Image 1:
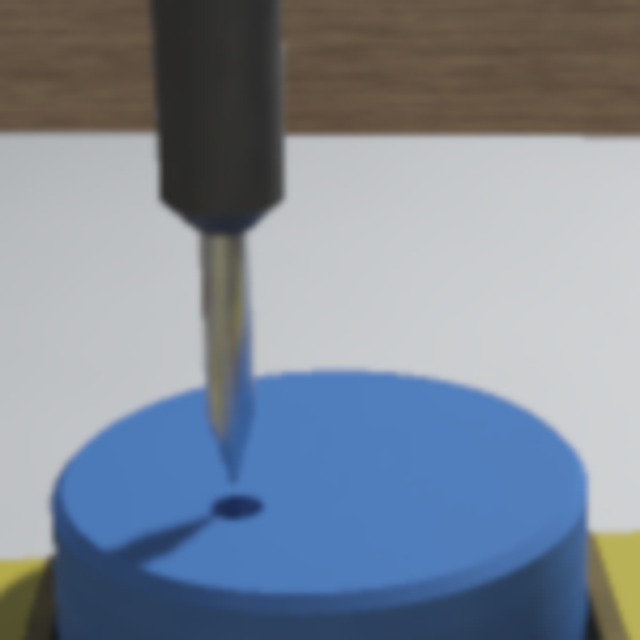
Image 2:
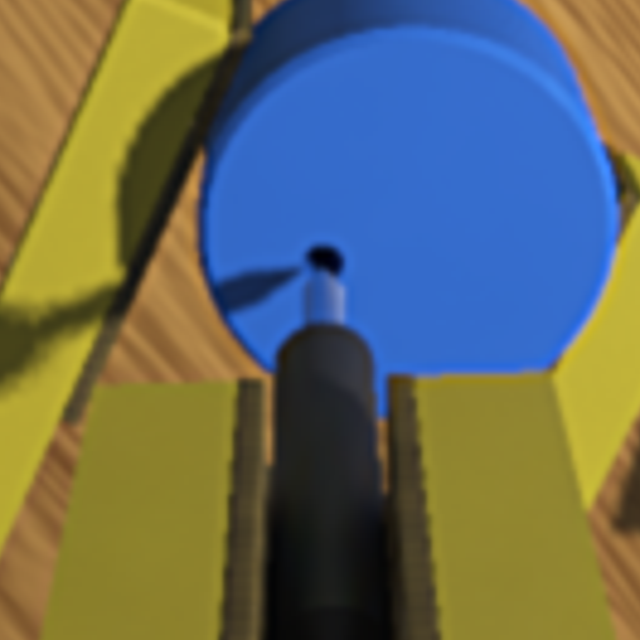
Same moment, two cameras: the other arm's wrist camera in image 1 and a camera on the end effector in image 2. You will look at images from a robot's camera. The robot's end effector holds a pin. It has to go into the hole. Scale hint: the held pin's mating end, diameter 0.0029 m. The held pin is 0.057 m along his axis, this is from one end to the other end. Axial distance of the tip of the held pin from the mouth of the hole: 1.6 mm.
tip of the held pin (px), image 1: [233, 481]
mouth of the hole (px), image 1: [236, 507]
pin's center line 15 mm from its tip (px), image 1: [224, 240]
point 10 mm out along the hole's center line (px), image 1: [230, 350]
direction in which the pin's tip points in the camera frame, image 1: [-0.02, 0.95, 0.32]
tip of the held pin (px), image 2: [321, 270]
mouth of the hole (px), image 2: [322, 263]
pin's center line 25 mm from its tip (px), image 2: [325, 414]
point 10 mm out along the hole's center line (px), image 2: [323, 315]
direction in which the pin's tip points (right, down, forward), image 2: [-0.13, -0.33, 0.94]
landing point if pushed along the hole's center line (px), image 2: [321, 262]
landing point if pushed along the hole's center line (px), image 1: [234, 506]

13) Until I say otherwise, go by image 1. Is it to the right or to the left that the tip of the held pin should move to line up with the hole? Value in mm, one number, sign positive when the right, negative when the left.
+0.1
